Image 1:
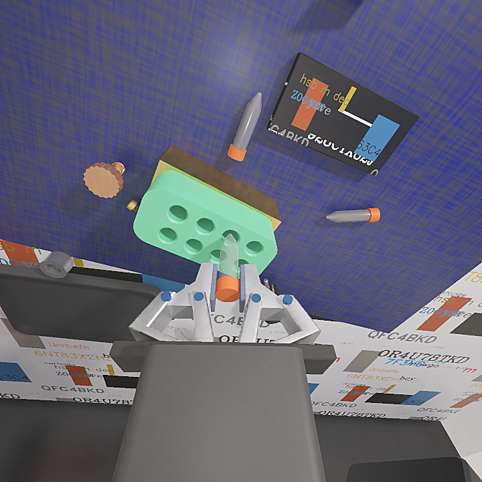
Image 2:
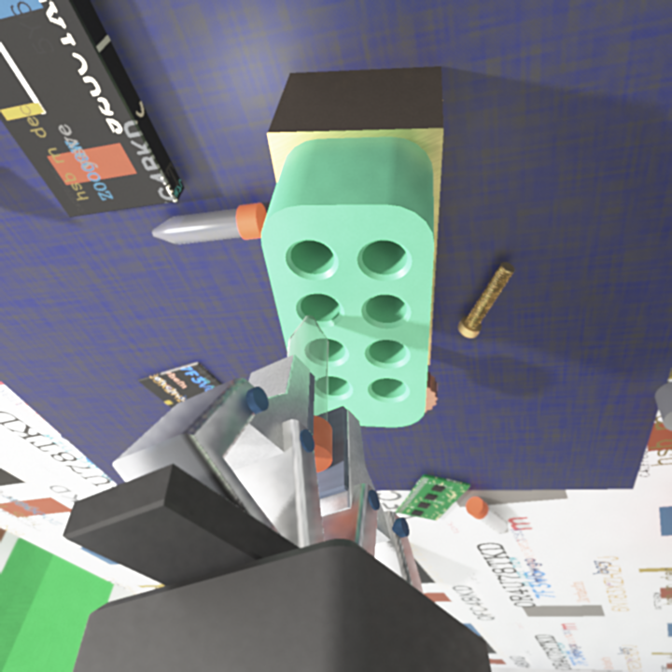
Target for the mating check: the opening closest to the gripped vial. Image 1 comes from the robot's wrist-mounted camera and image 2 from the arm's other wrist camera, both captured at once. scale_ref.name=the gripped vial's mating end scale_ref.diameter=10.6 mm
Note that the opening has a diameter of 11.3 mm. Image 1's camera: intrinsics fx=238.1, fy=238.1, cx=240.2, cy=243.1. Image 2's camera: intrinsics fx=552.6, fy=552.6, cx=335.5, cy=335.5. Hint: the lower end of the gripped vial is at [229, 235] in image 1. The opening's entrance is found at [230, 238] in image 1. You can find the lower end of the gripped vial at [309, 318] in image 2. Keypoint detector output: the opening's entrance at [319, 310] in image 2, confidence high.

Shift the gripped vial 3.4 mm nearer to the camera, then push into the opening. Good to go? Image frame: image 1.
No. That move goes the wrong way. Swing the gripped vial's rear end 8° nearer to the camera, pivoting on its tip. Move the gripped vial 3.4 mm further from the camera. Then push it straight in.
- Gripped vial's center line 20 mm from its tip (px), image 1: [229, 258]
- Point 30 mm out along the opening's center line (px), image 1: [229, 269]
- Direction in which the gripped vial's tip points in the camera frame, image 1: [-0.01, -0.70, 0.71]
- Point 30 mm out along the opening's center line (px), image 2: [303, 400]
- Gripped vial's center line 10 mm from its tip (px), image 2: [308, 344]
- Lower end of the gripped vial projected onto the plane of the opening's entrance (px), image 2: [310, 315]
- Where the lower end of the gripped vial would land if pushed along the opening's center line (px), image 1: [229, 234]
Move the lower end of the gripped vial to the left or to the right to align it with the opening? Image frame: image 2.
Right
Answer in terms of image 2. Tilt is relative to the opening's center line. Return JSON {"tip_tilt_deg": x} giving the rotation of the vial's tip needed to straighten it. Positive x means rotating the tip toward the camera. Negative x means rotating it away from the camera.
{"tip_tilt_deg": 5}
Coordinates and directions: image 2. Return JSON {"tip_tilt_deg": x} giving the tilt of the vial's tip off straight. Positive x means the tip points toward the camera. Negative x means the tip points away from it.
{"tip_tilt_deg": -5}
